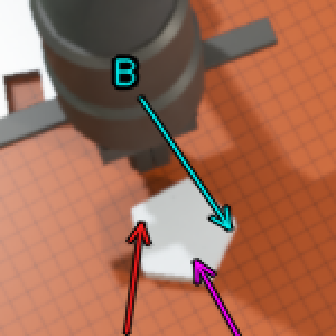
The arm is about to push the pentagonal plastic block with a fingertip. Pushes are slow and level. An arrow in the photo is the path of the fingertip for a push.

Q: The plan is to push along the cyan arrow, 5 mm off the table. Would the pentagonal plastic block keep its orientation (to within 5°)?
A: No
